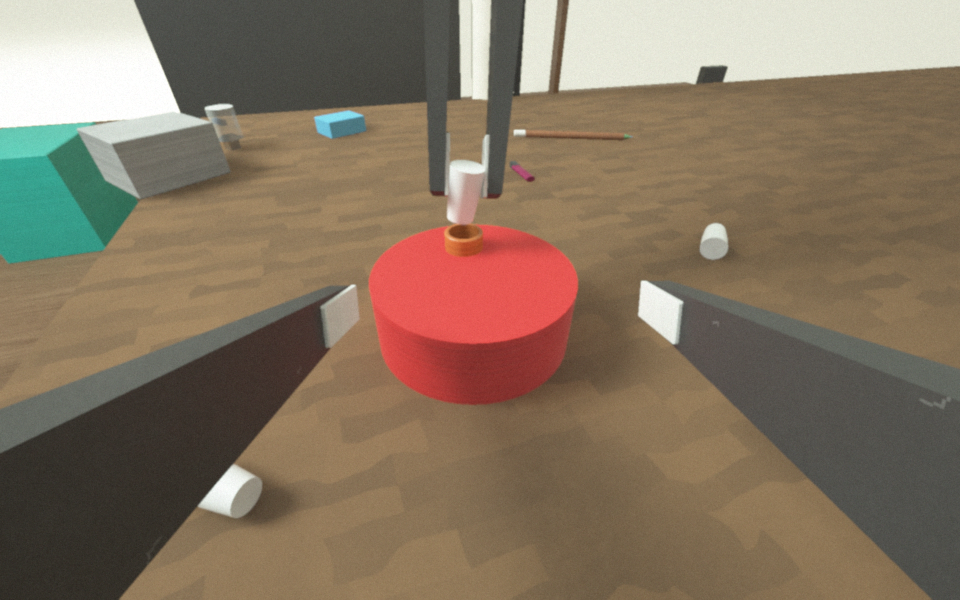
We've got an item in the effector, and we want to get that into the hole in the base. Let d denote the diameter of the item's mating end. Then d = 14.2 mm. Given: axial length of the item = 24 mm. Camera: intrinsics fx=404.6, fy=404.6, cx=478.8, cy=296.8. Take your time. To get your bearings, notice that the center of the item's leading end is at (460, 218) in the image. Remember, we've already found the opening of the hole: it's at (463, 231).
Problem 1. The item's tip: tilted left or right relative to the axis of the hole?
Left
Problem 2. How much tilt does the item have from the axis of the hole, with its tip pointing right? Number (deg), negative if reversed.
-9
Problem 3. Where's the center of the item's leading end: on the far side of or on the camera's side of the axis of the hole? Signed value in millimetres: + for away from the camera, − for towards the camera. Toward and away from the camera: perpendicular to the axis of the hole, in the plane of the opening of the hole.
0.4
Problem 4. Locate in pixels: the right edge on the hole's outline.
(479, 231)
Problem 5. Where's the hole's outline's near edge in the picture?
(464, 239)
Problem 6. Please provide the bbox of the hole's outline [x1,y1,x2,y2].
[448, 224, 479, 239]
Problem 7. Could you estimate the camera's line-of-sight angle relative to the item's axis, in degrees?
64 degrees
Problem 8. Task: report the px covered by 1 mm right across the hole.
2.1
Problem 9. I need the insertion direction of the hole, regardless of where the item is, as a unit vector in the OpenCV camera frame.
[-0.01, 0.80, 0.61]
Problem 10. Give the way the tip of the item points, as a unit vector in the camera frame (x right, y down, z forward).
[-0.16, 0.79, 0.60]
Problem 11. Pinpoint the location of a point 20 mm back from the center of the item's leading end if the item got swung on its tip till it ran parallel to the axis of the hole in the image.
(459, 175)
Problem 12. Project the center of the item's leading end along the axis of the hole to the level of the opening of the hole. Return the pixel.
(460, 231)
